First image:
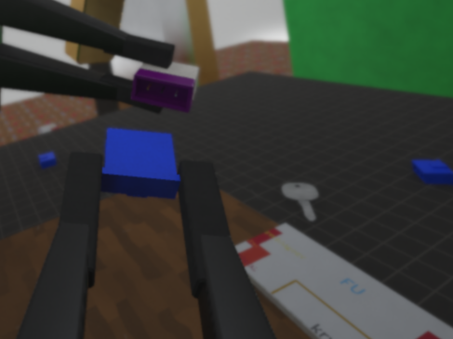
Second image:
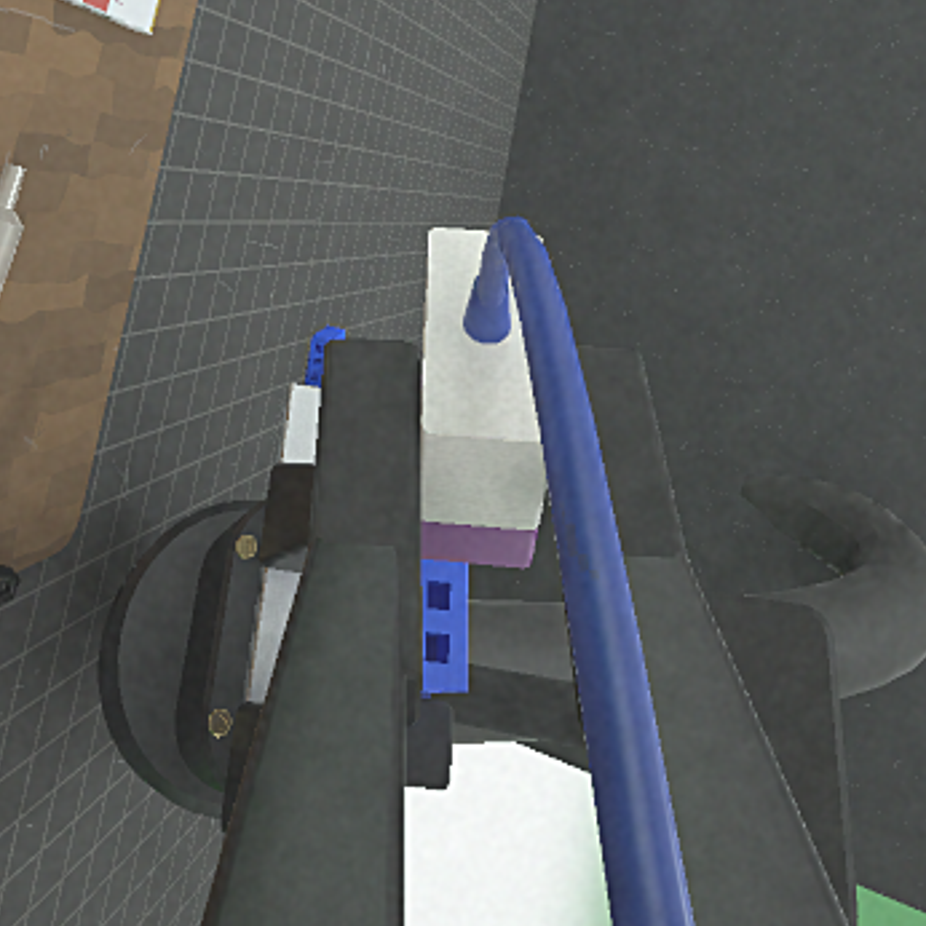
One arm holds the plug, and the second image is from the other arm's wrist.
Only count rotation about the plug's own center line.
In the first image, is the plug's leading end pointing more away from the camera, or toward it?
away
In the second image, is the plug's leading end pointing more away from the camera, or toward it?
toward
